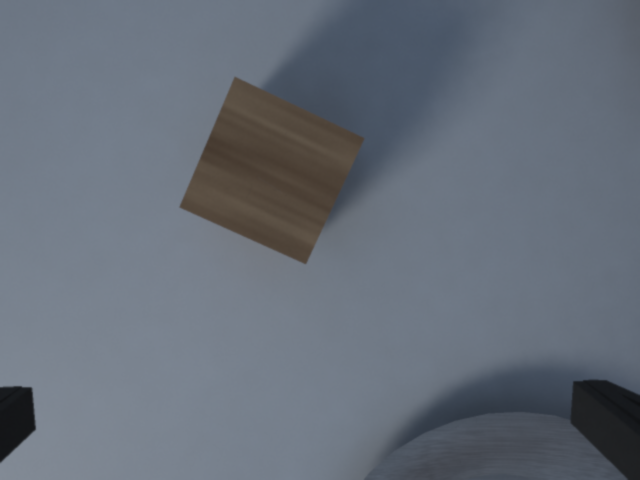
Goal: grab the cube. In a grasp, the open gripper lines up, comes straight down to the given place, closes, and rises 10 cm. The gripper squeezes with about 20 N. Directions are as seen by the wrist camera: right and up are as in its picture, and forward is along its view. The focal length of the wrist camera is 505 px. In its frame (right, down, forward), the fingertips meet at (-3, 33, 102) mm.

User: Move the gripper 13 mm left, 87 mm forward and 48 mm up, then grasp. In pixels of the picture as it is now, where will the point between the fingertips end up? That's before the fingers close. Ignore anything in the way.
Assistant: (275, 199)

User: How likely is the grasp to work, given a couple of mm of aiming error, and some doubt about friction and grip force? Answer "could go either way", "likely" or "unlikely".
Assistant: likely

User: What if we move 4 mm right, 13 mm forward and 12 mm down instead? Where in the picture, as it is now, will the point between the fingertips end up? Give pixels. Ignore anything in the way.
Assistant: (323, 437)
